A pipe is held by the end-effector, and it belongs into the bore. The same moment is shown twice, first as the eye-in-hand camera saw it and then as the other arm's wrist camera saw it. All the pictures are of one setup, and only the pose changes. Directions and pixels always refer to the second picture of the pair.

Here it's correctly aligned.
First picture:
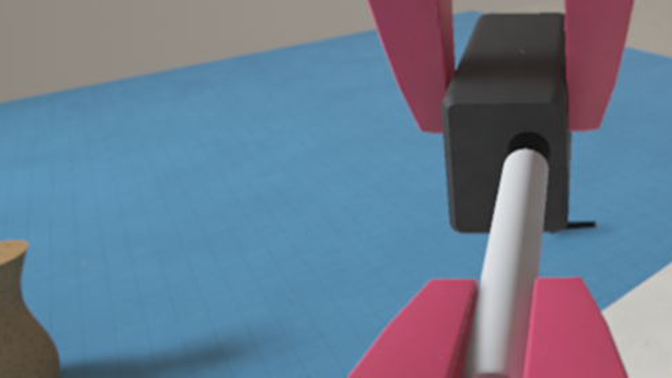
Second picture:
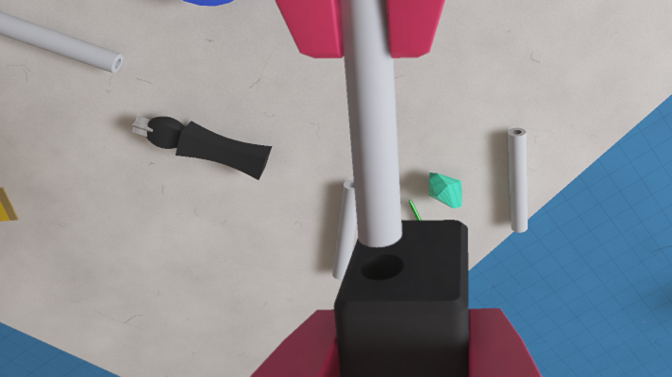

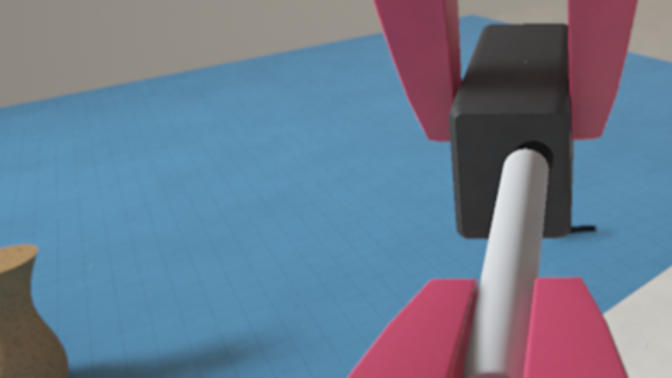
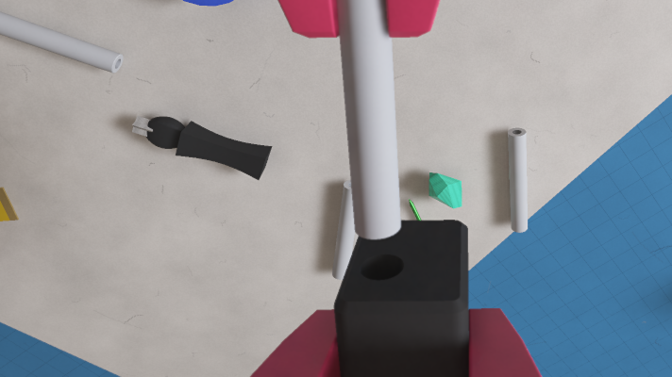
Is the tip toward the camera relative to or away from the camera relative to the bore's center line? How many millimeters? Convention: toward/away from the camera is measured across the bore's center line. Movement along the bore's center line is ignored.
toward, 4.6 mm
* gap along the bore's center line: 12.7 mm

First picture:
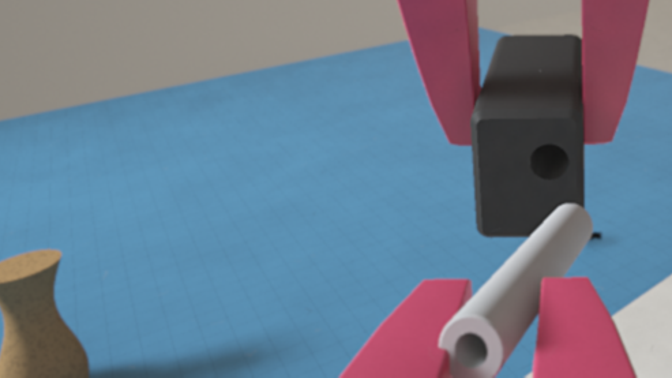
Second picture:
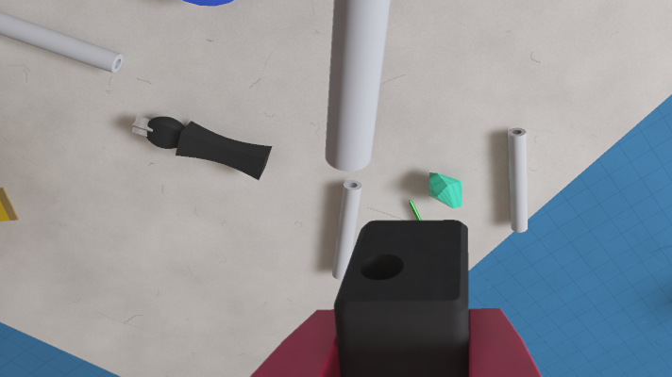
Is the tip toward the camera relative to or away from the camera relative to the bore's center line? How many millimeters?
away, 2.5 mm
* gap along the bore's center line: 25.8 mm

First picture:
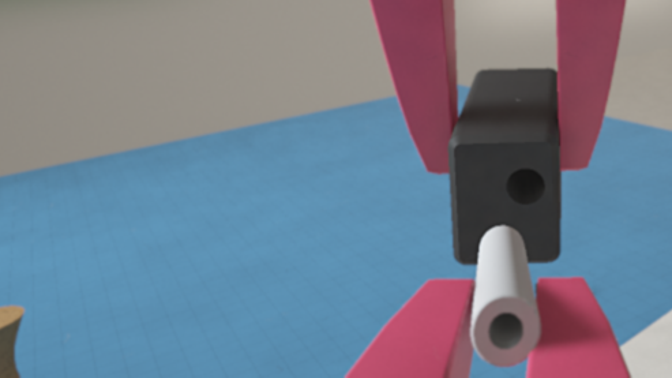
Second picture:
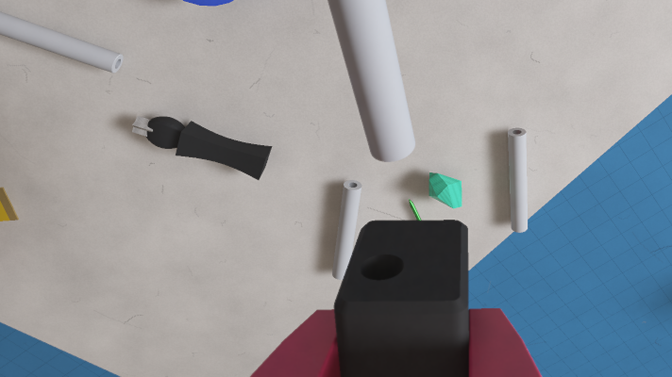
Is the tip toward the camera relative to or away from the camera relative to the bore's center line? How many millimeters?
away, 0.2 mm
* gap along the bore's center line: 28.1 mm
